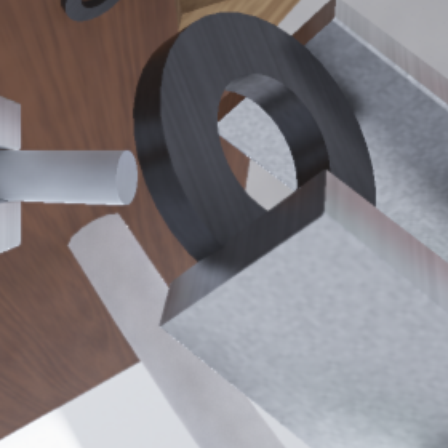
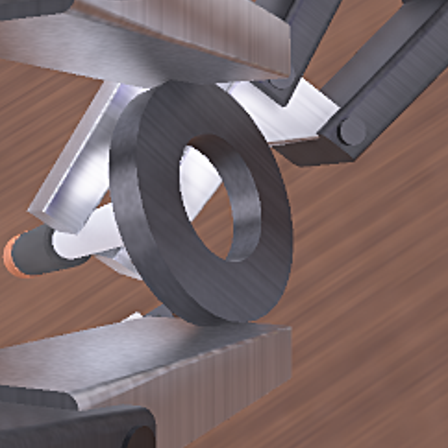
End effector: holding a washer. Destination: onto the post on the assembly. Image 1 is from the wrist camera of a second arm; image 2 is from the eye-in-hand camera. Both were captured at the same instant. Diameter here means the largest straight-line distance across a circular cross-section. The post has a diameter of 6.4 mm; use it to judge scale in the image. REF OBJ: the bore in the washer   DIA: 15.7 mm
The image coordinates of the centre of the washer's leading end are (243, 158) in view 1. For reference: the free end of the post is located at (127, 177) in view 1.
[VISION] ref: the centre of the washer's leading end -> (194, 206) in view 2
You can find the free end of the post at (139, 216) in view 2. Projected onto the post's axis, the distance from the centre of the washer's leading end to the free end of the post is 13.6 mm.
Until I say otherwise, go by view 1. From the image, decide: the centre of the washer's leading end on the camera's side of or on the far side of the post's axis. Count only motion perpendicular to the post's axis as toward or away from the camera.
Camera's side

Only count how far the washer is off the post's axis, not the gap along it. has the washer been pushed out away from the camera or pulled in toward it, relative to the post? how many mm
pulled in toward the camera, 1.3 mm

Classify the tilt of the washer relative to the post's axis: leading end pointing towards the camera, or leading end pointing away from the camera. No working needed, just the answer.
Away

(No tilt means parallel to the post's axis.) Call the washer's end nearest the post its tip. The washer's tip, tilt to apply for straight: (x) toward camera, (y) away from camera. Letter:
x

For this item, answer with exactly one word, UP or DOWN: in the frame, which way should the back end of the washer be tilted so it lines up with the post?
DOWN
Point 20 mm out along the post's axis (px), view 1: (310, 181)
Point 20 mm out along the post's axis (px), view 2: (192, 198)
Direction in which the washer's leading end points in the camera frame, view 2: [-0.79, 0.25, 0.56]
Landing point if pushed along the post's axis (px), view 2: (158, 217)
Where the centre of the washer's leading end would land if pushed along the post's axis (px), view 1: (123, 158)

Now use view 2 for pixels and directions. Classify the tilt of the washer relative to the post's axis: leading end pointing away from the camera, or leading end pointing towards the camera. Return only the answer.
Towards
